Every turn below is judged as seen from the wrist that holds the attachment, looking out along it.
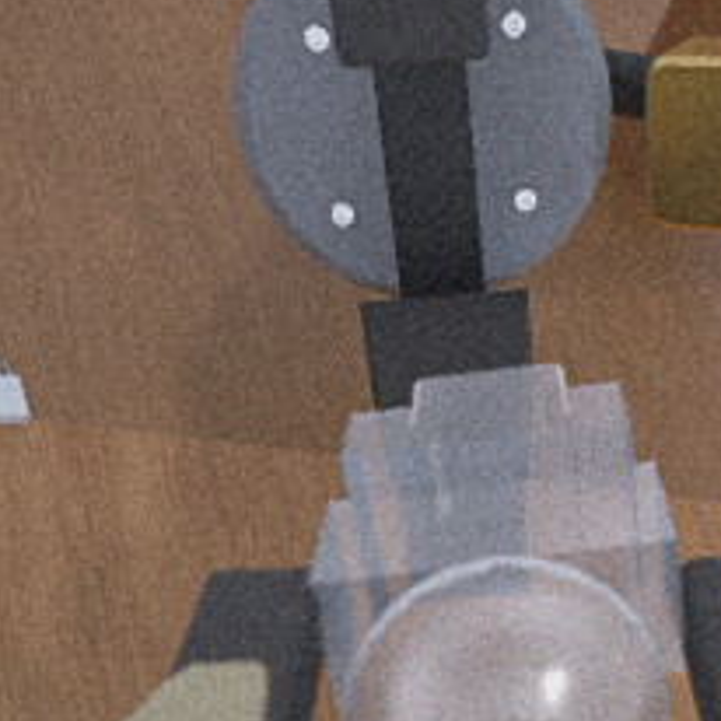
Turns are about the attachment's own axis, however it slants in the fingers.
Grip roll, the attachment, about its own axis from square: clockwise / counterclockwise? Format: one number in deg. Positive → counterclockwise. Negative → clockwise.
6
